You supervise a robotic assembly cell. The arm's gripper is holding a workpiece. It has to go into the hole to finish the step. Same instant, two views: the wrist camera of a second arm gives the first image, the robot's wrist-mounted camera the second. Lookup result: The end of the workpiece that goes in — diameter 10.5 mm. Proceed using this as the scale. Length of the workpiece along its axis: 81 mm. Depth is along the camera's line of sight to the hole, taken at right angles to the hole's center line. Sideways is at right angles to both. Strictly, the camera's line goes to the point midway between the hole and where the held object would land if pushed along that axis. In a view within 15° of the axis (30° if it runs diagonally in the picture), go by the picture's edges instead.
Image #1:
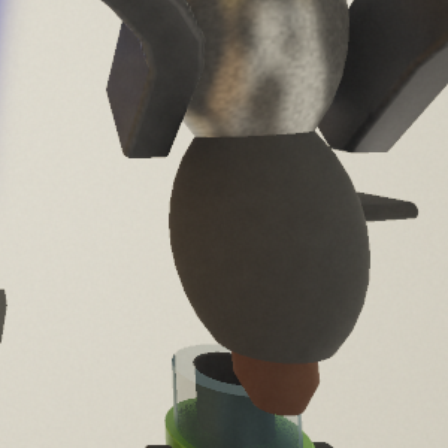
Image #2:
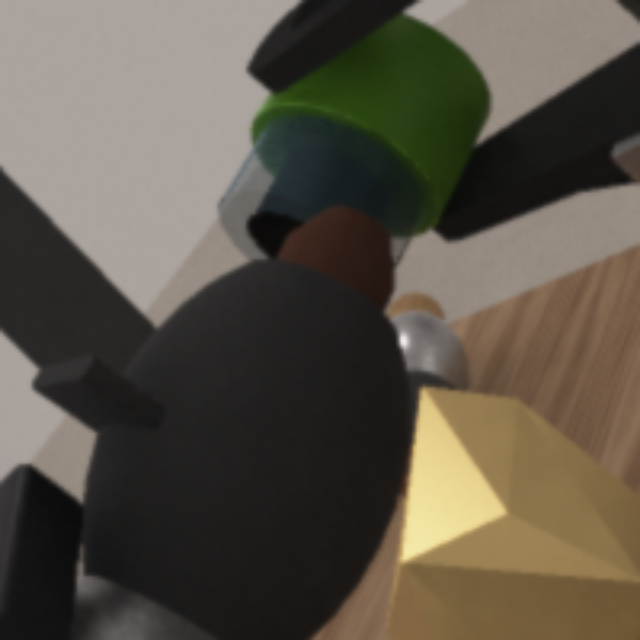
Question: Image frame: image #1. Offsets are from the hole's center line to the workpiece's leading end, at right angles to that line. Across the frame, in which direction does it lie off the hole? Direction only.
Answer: right
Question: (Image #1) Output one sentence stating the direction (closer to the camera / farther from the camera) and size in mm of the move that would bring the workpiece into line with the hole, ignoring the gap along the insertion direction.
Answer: Move it 10 mm farther from the camera.
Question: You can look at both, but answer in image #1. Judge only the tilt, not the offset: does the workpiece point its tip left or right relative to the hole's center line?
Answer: right
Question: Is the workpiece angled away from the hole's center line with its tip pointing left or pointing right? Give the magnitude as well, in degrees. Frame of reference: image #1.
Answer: right, 2°
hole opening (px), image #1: (232, 367)
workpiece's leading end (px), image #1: (277, 403)
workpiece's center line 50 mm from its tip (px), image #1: (243, 45)
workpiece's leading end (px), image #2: (357, 228)
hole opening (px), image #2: (299, 249)
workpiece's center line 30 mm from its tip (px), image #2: (212, 536)
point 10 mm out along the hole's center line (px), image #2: (252, 333)
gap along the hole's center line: 0 mm
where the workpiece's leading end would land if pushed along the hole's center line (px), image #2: (358, 225)
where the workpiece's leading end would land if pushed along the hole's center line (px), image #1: (278, 405)
